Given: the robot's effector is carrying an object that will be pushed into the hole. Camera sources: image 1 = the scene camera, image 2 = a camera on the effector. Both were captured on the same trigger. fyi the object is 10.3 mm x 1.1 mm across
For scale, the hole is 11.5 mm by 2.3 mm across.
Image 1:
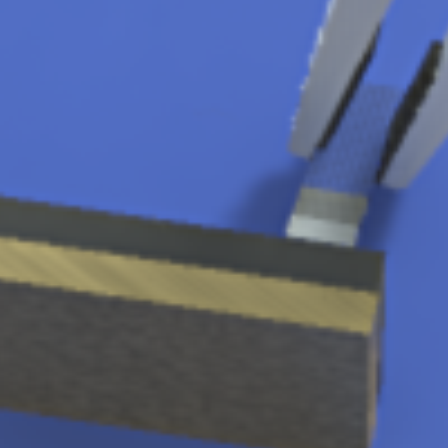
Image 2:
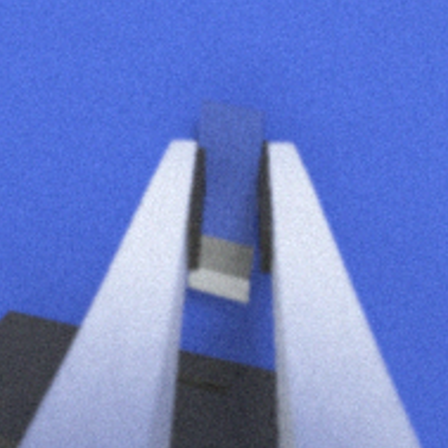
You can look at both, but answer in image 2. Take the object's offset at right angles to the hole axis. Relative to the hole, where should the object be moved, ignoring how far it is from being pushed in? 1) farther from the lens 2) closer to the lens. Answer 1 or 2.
1

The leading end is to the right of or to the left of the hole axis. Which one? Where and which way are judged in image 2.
Right

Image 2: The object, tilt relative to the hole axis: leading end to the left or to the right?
Left

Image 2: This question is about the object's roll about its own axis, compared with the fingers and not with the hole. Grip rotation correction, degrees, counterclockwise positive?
+19.3°

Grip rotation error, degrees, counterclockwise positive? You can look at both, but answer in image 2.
-19.3°

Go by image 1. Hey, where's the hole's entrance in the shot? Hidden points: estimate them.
x=271, y=332

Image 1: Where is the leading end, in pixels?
x=319, y=242

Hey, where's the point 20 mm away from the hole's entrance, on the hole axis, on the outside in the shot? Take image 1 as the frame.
x=296, y=229

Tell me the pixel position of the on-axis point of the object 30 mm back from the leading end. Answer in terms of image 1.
x=365, y=98

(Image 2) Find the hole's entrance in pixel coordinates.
x=195, y=382

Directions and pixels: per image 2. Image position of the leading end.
x=218, y=292

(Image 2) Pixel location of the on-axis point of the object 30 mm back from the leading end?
x=231, y=123

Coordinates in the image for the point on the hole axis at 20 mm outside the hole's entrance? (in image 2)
x=196, y=278

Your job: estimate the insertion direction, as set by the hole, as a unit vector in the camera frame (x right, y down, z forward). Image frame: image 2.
[0.00, 0.97, 0.26]

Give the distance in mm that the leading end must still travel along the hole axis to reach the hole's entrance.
18.1 mm

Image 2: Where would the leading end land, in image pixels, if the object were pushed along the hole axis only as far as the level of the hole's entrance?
x=217, y=387

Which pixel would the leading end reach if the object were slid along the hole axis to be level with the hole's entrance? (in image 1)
x=297, y=336
